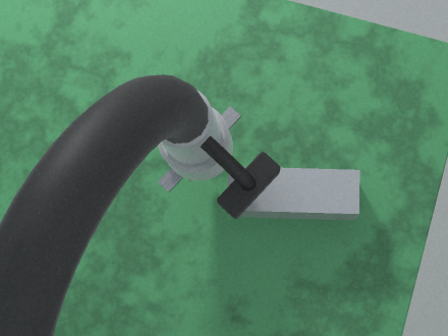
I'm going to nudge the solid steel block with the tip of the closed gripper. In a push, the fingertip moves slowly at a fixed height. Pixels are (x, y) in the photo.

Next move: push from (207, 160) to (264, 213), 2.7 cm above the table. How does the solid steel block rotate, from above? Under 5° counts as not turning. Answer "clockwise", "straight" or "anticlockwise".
anticlockwise
